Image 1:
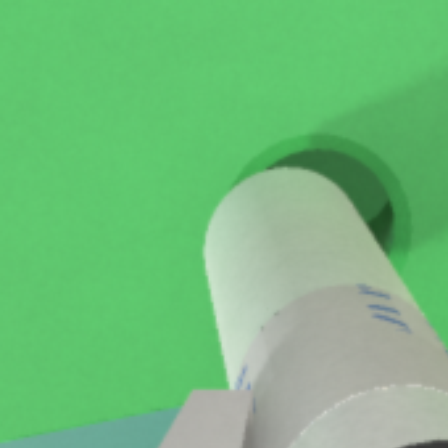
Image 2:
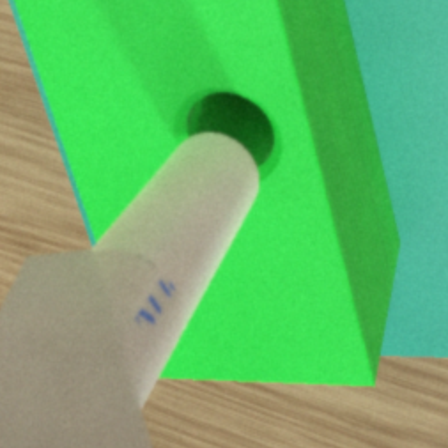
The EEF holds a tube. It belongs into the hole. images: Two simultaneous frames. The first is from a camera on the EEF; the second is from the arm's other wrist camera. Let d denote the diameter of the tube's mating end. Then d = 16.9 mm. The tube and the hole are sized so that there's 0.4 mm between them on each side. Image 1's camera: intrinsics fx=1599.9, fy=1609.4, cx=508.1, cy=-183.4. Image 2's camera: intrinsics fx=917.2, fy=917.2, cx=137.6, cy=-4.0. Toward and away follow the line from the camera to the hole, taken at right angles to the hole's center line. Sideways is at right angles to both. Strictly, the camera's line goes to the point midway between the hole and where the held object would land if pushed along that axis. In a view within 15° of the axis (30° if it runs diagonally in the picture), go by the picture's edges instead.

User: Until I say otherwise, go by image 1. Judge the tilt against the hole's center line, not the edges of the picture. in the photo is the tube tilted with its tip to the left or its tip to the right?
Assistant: left
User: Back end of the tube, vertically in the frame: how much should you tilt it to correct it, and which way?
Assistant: 2°, up
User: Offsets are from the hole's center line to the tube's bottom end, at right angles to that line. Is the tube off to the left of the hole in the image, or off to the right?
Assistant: It's off to the left.
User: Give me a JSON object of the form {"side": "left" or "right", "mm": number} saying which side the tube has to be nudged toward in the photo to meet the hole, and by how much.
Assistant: {"side": "right", "mm": 3.1}
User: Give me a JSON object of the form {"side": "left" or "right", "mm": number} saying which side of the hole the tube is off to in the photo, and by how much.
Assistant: {"side": "left", "mm": 3.1}
